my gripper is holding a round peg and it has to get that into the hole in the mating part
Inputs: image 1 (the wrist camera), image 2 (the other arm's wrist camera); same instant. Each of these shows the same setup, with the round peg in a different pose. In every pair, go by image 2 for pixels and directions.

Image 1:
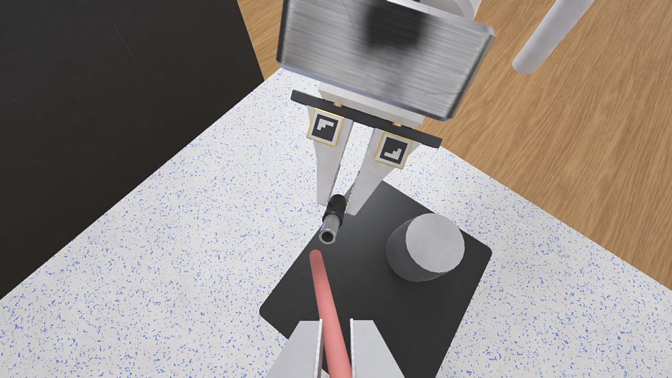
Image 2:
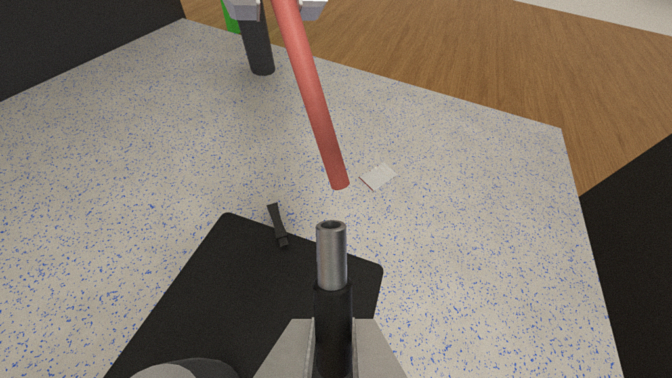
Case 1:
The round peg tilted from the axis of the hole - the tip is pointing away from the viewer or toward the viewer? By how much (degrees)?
Away, 9 deg

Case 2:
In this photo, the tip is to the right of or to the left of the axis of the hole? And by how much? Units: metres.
Right, 0.0032 m

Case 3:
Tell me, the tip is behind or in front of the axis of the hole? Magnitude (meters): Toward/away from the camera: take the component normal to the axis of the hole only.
Behind, 0.0053 m

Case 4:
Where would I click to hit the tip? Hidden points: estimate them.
[340, 186]

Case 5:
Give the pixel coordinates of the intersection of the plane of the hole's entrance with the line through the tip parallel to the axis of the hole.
[341, 218]

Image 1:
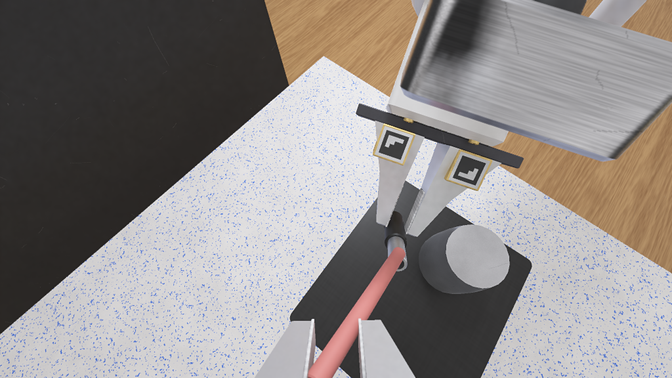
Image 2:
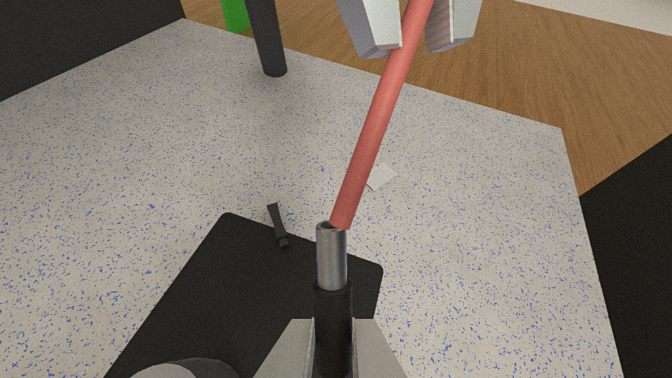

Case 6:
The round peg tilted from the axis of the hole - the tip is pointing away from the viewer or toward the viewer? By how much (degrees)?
Toward, 7 deg

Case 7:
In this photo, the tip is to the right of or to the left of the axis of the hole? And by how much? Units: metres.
Right, 0.0021 m

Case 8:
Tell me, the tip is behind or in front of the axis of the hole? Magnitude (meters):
In front, 0.0079 m

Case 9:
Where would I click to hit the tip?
[338, 225]

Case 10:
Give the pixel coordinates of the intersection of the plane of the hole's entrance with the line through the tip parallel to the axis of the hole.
[338, 235]

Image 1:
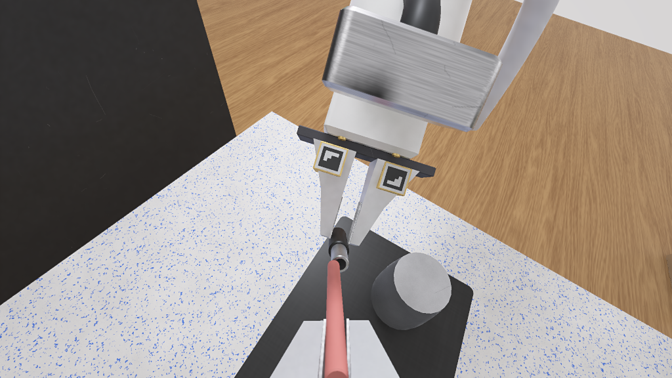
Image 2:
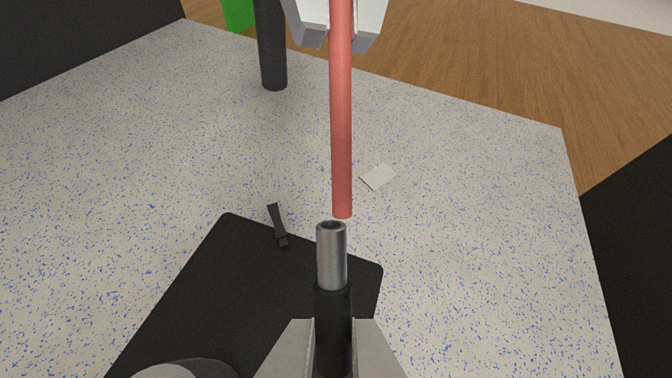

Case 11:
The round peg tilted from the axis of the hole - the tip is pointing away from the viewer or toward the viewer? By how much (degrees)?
0 deg

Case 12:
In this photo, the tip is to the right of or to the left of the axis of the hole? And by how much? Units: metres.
Right, 0.0034 m

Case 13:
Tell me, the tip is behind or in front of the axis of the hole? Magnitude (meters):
Behind, 0.0004 m

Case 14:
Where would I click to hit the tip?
[342, 216]

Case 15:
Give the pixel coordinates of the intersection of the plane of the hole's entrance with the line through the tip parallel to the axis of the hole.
[342, 224]

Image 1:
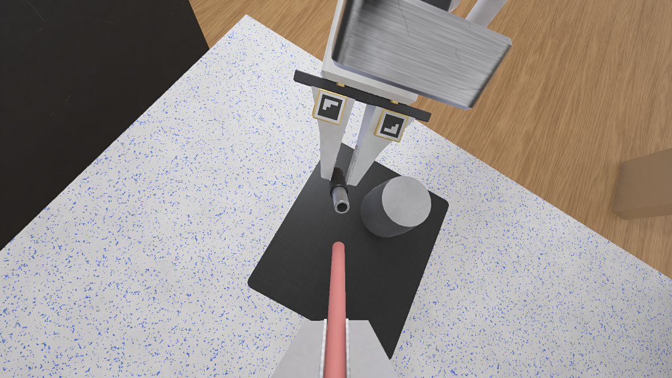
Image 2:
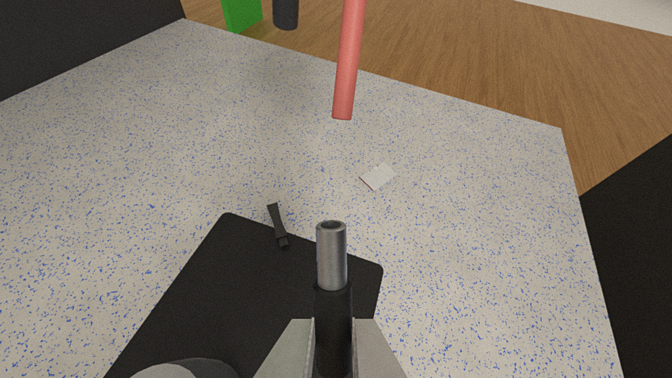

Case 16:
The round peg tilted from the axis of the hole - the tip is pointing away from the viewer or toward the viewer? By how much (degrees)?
Away, 6 deg

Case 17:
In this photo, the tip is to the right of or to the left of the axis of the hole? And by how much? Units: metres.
Right, 0.0036 m

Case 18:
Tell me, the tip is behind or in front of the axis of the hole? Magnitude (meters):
Behind, 0.0052 m

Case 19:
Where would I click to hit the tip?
[341, 119]

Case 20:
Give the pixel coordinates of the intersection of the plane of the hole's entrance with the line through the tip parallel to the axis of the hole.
[342, 218]

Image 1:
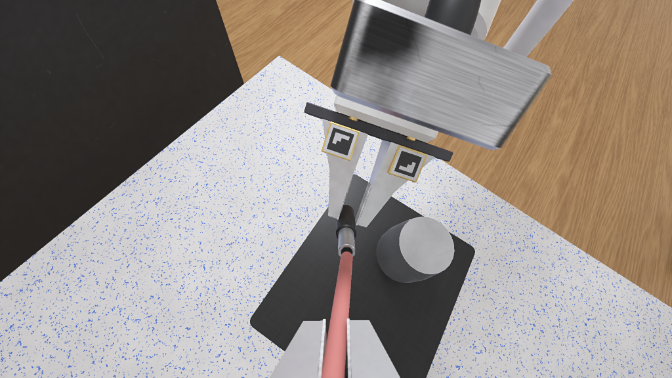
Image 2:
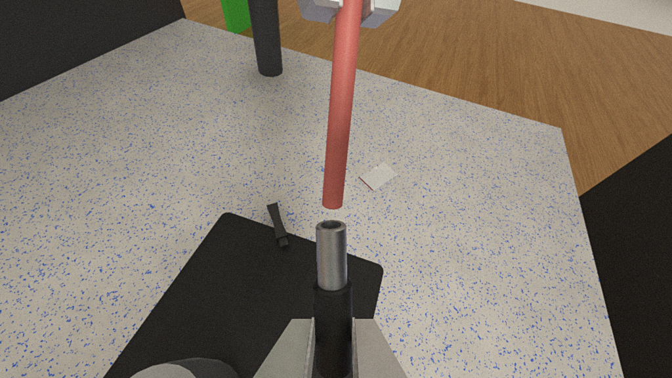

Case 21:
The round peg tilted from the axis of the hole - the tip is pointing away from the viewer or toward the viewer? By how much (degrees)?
Away, 5 deg

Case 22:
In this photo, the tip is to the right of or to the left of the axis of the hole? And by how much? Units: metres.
Right, 0.0004 m

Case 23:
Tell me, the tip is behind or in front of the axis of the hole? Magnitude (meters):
In front, 0.0013 m

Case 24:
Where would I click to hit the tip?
[331, 205]

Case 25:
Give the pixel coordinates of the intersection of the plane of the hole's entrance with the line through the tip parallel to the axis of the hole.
[332, 226]
